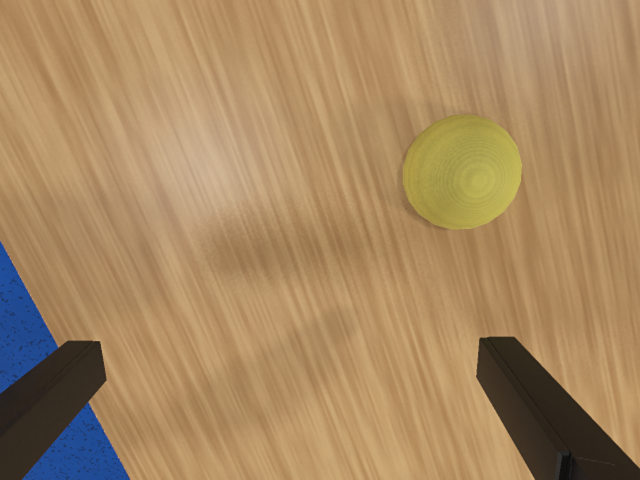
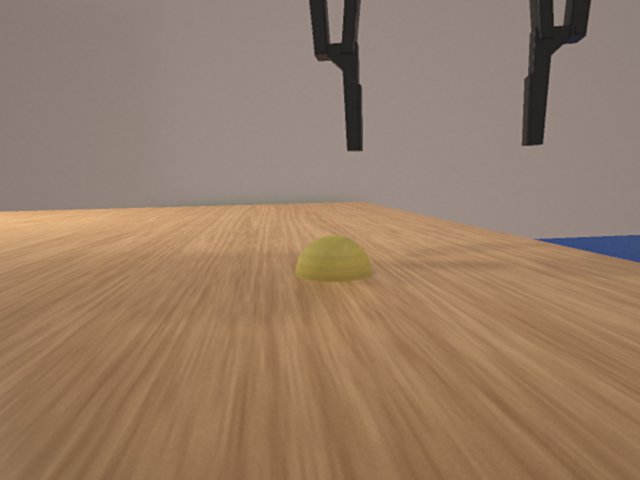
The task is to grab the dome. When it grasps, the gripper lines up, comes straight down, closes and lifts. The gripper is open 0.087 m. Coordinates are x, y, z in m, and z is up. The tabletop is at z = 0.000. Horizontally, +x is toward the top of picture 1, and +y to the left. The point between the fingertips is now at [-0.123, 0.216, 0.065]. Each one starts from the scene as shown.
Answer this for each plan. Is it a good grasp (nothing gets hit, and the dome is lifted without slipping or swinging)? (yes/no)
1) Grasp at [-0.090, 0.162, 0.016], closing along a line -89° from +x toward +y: no
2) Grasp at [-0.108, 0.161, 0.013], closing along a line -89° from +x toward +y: no
